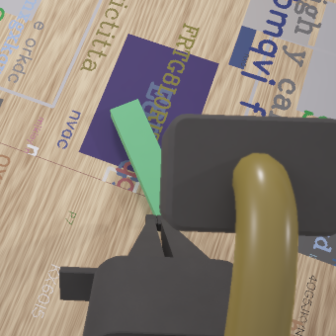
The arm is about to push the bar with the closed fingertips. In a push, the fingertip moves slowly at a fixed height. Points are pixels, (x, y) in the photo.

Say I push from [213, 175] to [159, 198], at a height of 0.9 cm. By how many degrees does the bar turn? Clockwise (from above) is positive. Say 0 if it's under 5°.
24
